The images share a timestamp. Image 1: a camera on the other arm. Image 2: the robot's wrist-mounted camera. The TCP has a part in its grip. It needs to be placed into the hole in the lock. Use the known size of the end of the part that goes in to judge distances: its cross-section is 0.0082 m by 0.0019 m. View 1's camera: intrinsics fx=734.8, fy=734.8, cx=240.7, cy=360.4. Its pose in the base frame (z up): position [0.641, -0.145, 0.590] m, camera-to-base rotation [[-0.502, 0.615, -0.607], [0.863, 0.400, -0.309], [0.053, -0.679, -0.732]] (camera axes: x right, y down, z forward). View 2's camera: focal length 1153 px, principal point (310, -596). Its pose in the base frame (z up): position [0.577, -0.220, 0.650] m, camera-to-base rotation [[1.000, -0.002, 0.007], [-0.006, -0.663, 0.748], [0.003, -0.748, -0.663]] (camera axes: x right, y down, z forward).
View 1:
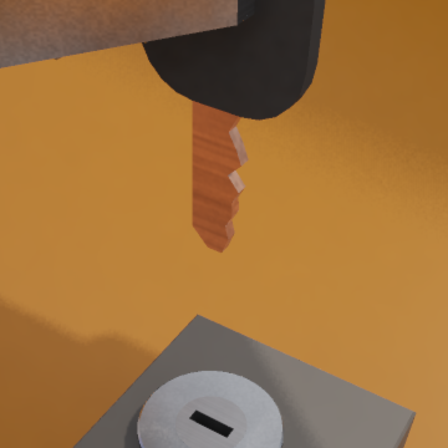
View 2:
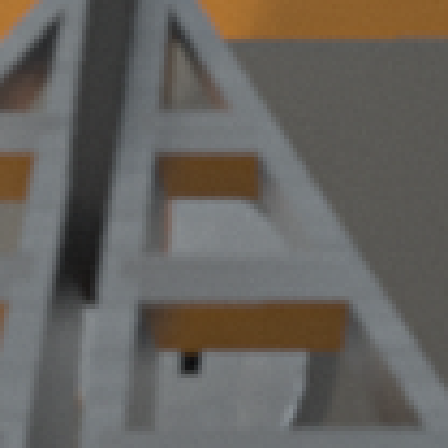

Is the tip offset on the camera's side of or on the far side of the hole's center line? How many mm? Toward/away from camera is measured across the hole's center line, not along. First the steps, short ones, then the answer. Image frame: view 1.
Tip at (217, 246), hole at (211, 423)
Gap along the axis ≈ 43.9 mm
Pushed straight in, it lands at (211, 423)
Its miss has a component of 0.3 px away from the camera
Scale that way ≈ 4.01 px/mm
Offset = 0.3 / 4.01 = 0.1 mm
Final answer: 0.1 mm to the far side

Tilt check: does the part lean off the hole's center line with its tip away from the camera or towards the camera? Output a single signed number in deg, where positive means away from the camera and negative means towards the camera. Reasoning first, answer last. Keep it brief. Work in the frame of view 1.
If it were straight, the part would be seen about 52° from end-on
It's seen about 52° from end-on
Its upper end leans 52 - 52 = 0°
Final answer: 0

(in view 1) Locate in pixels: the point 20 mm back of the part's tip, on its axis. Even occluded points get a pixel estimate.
(221, 128)

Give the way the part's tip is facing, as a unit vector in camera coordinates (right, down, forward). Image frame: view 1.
[-0.05, 0.68, 0.73]

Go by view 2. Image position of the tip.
(161, 226)

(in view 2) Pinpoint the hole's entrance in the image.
(192, 328)

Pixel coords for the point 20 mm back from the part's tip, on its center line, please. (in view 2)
(141, 159)

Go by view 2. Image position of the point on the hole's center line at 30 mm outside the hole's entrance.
(173, 263)

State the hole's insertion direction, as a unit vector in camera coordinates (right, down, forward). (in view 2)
[0.00, 0.75, 0.66]

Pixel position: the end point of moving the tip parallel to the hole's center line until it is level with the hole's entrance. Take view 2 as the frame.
(191, 328)
